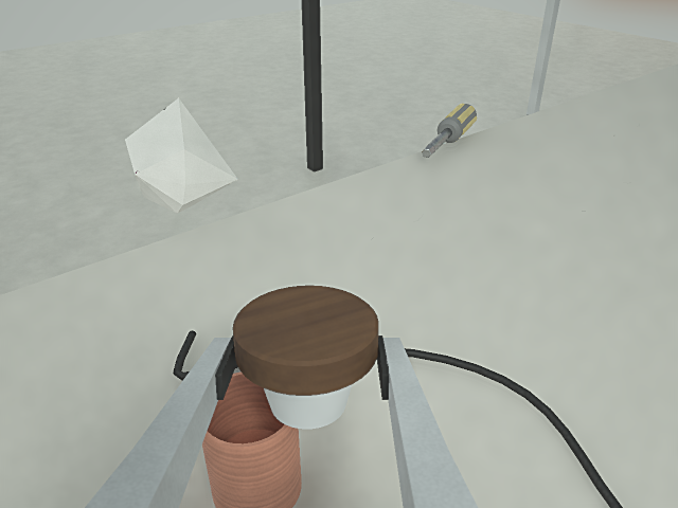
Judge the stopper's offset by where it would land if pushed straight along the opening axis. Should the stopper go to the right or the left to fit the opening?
It should go to the left.
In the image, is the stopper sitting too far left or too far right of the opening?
Right
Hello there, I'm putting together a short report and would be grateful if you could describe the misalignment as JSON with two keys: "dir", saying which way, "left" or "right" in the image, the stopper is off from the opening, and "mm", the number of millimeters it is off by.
{"dir": "right", "mm": 20.6}
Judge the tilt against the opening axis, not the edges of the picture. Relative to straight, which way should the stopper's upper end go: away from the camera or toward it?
Its upper end should go toward the camera.
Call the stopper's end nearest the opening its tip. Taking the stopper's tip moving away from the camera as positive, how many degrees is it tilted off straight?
-7.0°
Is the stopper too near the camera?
Yes
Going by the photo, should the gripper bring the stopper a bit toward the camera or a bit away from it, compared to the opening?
A bit away from the camera, 11.2 mm.
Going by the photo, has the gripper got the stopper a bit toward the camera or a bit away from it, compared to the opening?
A bit toward the camera, 11.2 mm.
